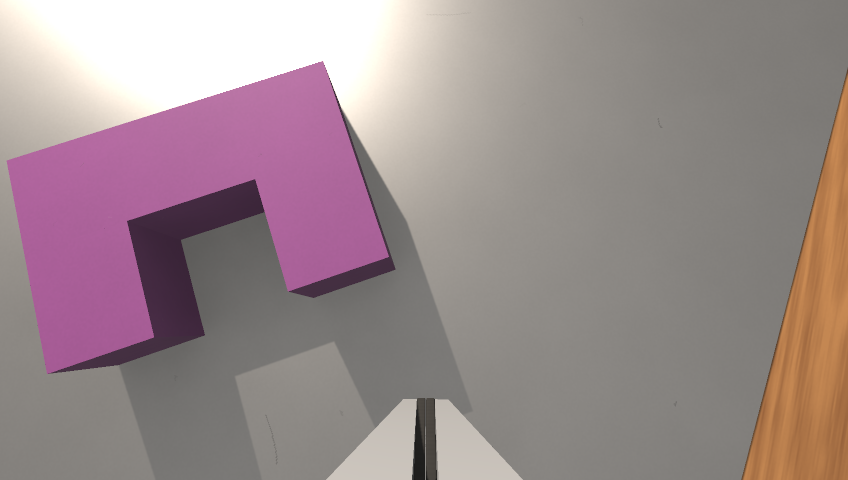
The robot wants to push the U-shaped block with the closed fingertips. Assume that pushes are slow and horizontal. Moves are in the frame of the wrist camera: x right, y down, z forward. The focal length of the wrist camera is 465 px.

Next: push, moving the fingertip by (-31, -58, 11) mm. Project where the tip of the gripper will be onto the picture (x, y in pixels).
(308, 184)

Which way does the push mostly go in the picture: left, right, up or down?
up

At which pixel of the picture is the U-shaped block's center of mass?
(213, 208)

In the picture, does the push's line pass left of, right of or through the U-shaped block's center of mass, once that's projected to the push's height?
Right of it

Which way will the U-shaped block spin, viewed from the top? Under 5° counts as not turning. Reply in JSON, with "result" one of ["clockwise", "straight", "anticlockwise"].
{"result": "anticlockwise"}
